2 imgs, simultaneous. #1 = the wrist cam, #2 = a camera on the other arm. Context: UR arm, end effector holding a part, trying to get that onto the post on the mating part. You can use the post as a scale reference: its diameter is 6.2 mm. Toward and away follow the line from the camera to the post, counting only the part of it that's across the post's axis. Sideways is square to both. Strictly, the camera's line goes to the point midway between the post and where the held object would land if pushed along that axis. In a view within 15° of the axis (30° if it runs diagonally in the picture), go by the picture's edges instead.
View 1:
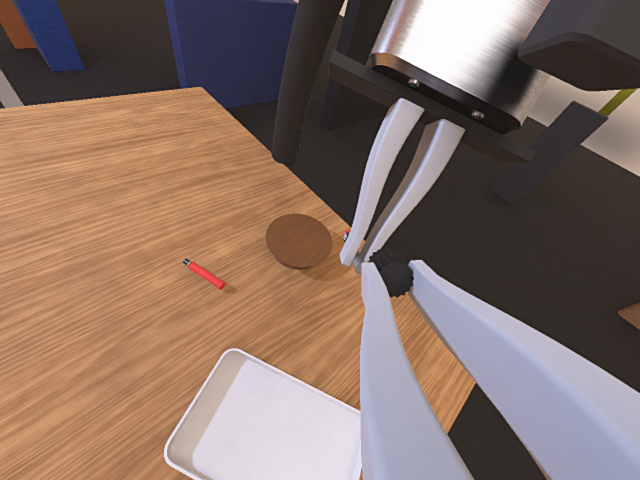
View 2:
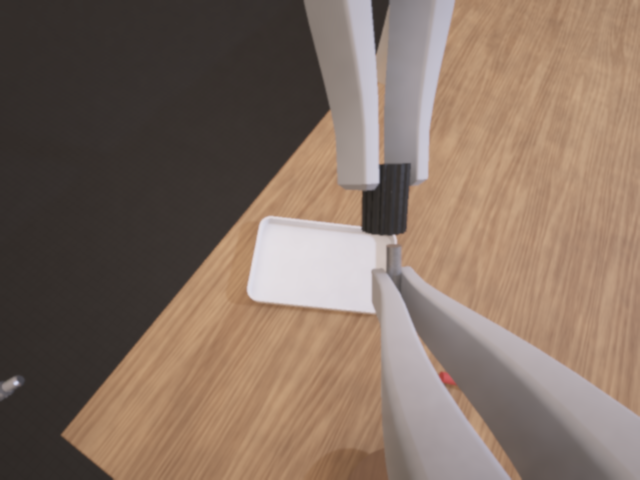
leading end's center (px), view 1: [383, 263]
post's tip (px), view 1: [360, 269]
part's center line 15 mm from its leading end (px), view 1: [390, 273]
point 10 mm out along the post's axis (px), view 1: [363, 277]
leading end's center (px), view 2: [383, 230]
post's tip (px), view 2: [393, 245]
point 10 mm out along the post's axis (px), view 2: [393, 221]
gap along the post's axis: 8.9 mm
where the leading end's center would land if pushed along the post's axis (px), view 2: [383, 253]
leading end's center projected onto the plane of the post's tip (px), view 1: [379, 257]
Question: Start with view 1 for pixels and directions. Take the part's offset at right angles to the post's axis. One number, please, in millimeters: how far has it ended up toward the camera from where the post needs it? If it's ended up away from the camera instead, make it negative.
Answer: +1.6 mm
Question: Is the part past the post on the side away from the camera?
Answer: No
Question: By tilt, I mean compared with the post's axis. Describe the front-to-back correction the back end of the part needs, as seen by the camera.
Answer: Leaning away from the camera
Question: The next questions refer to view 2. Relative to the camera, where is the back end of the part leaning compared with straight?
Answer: Toward the camera
